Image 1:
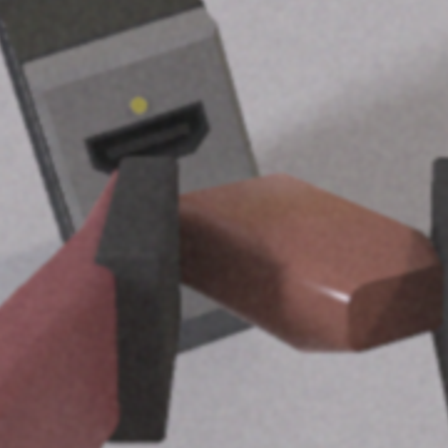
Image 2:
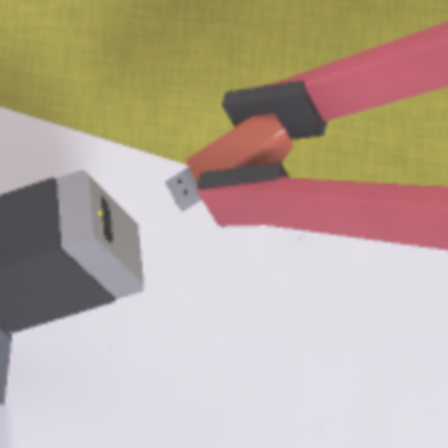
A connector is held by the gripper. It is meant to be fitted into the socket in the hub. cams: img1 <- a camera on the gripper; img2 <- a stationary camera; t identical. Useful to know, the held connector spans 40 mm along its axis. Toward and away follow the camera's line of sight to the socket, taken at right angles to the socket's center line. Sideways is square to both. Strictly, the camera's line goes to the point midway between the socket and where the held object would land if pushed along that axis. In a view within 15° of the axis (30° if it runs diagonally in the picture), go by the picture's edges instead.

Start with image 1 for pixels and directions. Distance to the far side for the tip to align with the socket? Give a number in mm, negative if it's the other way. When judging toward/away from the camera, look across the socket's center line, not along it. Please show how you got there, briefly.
Image 1: tip at [188, 204], socket at [149, 142]
Image 2: tip at [174, 198], socket at [107, 220]
Let g be the gap along the axis, d the offset away from image 1's camera, and s the offset to the right in image 1
s ≈ 0.3 mm
In image 1 it looks 8.6 mm out along the axis: 0.34 g + 0.94 d = 8.6
In image 2 it looks 21.8 mm out along the axis: 0.94 g + 0.32 d + 0.12 s = 21.8
Solving: g = 22.9 mm, d = 0.9 mm
Answer: -0.9
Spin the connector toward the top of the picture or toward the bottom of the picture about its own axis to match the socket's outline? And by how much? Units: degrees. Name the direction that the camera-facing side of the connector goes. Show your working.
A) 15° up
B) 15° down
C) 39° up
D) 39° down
Across its tip, its midline runs from [188, 186] to [189, 222]
Matched to the socket, that would run from [184, 187] to [193, 221]
So it's rolled about 15° toward the top of the picture
Answer: B
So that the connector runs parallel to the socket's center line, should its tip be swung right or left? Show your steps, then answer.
Tip at [188, 204]
30 mm back along its center line: [340, 279]
If it were straight, that would be at [246, 303]
The difference has a component of 94.5 px right
At about 9.86 px/mm, that's 94.5 / 9.86 = 9.6 mm
Its back end leans asin(9.6 / 30) = 19° that way, so its tip points left
Answer: right
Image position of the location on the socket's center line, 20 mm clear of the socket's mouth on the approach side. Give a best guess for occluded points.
[178, 192]
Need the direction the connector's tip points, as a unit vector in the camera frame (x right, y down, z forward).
[-0.56, -0.17, 0.81]
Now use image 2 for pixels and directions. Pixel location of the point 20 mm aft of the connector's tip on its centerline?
[229, 163]
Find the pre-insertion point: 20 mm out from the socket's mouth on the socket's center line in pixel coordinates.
[164, 202]
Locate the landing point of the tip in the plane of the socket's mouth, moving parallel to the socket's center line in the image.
[107, 220]
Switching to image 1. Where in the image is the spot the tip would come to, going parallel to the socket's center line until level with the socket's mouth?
[154, 146]
